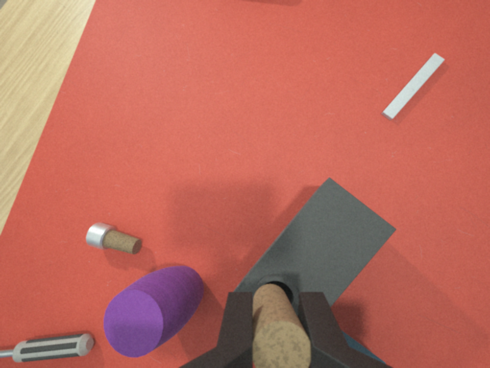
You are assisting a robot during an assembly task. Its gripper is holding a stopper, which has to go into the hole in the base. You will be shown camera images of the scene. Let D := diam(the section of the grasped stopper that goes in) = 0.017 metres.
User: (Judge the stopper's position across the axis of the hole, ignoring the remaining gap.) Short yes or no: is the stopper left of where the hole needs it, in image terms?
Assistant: Yes

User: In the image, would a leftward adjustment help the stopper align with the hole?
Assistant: No

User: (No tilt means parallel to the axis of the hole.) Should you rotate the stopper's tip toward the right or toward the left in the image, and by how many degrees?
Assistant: Toward the right, 8.9°

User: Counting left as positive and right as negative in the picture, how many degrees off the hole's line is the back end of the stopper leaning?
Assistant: -8.9°
